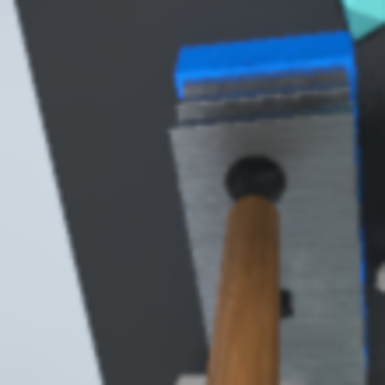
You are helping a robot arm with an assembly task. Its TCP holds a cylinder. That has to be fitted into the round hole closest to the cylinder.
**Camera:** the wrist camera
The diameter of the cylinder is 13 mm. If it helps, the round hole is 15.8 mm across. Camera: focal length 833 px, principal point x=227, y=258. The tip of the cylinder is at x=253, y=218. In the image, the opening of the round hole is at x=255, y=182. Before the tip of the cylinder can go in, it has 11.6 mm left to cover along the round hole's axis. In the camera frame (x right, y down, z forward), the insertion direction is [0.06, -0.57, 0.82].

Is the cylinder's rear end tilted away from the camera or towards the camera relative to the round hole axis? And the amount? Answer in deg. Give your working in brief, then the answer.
If it were straight, the cylinder would be seen about 32° from end-on
It's seen about 27° from end-on
Its rear end leans 32 - 27 = 5° towards the camera, so its tip points away from the camera
Answer: Towards, 5°
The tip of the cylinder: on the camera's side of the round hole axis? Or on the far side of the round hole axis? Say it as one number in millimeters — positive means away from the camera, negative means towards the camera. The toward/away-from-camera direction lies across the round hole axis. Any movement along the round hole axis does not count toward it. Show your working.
Tip at x=253, y=218, round hole at x=255, y=182
Gap along the axis ≈ 11.6 mm
Pushed straight in, it lands at x=255, y=194
Its miss has a component of 11.8 px away from the camera
Scale that way ≈ 3.43 px/mm
Offset = 11.8 / 3.43 = 3.4 mm
Answer: 3.4
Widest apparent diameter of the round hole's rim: 62 px
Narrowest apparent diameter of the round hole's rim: 54 px
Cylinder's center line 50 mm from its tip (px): x=246, y=336
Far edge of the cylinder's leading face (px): x=252, y=237
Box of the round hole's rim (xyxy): [224, 155, 286, 209]
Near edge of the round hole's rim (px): x=257, y=155
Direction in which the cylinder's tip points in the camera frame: [0.05, -0.49, 0.87]
